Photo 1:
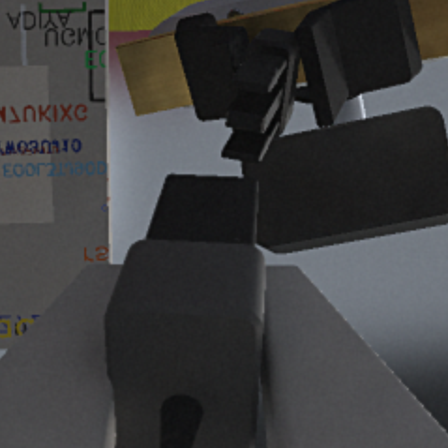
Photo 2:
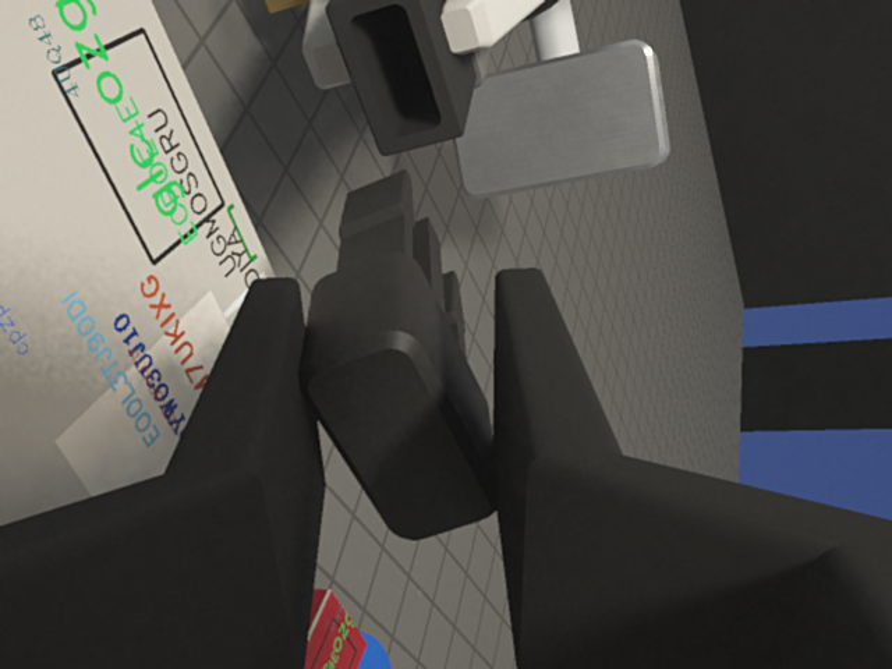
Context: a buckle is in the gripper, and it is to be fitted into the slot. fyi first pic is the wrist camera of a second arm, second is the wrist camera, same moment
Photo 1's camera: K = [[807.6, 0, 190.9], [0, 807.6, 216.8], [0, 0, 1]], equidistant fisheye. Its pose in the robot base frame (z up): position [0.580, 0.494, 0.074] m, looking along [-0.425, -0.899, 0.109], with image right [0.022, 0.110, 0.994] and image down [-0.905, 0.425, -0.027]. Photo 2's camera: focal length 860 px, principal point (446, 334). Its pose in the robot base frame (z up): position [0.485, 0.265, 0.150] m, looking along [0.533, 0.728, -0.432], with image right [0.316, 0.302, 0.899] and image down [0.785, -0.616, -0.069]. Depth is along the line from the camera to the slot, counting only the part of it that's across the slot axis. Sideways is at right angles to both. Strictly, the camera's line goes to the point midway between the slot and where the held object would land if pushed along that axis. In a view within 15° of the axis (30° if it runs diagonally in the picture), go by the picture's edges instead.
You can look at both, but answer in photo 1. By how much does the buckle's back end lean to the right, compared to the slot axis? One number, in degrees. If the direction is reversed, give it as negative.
9
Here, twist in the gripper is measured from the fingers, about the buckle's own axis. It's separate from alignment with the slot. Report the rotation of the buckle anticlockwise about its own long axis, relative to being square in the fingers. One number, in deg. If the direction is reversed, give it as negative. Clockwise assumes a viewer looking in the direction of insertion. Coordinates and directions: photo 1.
21
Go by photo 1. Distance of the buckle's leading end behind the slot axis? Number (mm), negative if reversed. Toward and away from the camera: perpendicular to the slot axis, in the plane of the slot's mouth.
-9
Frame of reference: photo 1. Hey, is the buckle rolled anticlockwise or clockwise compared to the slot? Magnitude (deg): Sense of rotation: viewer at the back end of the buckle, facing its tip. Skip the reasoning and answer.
5° anticlockwise
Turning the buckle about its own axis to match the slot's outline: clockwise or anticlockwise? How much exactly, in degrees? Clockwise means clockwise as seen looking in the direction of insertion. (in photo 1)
5° clockwise
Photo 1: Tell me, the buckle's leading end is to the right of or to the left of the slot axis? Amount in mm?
3 mm right
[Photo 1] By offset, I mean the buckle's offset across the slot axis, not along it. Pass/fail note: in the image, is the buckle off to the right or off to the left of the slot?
Off to the right
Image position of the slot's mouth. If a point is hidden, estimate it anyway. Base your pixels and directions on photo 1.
(210, 246)
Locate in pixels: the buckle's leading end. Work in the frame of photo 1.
(244, 122)
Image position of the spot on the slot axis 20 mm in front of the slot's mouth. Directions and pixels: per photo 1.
(219, 196)
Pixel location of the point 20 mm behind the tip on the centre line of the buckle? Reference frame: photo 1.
(262, 94)
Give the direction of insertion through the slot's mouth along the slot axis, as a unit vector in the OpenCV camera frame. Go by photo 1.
[-0.10, 0.42, -0.90]
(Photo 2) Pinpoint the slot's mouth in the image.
(396, 73)
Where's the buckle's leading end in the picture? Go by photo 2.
(404, 238)
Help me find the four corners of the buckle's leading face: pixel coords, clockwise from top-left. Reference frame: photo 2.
(345, 193), (406, 168), (459, 281), (402, 302)
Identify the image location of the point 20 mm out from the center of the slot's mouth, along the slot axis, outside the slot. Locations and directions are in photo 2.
(373, 125)
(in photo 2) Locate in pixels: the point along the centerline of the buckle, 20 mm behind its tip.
(404, 328)
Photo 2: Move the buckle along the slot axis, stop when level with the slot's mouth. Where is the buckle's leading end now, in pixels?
(438, 123)
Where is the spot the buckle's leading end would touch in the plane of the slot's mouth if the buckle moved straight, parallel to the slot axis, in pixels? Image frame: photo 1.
(235, 195)
